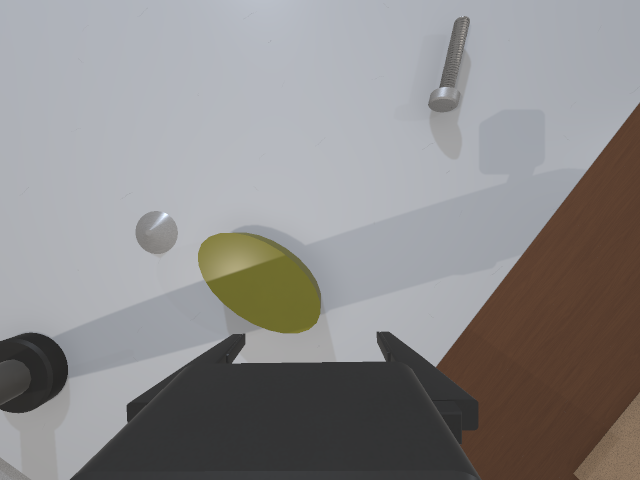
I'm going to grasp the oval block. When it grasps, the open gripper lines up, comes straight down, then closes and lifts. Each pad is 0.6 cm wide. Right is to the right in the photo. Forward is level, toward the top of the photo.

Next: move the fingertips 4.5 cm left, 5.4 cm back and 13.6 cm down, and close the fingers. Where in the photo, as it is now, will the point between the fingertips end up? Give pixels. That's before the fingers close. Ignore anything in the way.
(278, 333)

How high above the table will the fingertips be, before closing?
1.5 cm

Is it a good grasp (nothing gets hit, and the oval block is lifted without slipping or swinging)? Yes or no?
No

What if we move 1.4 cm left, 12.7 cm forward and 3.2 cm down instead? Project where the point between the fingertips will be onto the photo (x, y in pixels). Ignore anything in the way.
(293, 140)

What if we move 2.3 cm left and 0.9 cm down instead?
(275, 330)

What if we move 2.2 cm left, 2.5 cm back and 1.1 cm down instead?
(278, 367)

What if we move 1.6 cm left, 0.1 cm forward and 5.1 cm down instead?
(294, 309)
